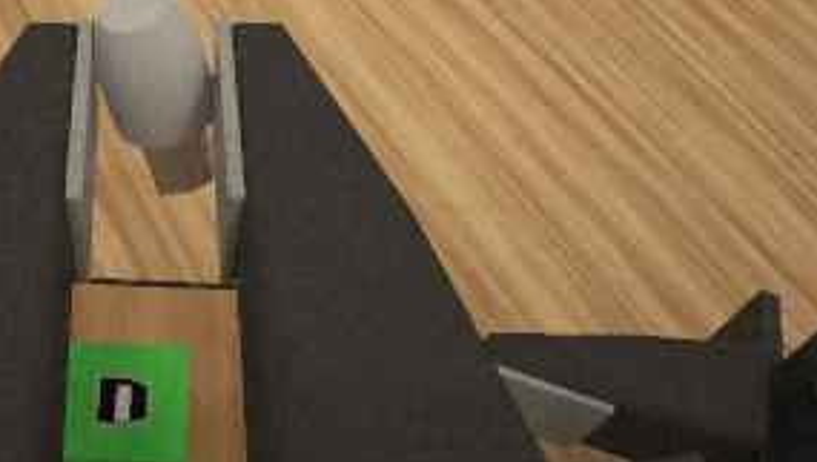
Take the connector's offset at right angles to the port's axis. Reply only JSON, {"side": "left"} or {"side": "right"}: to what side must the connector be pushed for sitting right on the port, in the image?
{"side": "left"}
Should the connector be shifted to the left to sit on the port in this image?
Yes
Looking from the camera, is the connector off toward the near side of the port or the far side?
Far side
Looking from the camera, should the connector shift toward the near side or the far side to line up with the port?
Near side
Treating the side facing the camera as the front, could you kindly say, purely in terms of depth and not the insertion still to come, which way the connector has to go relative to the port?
Toward the front
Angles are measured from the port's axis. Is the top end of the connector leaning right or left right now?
Left
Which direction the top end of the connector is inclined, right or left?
It is inclined to the left.
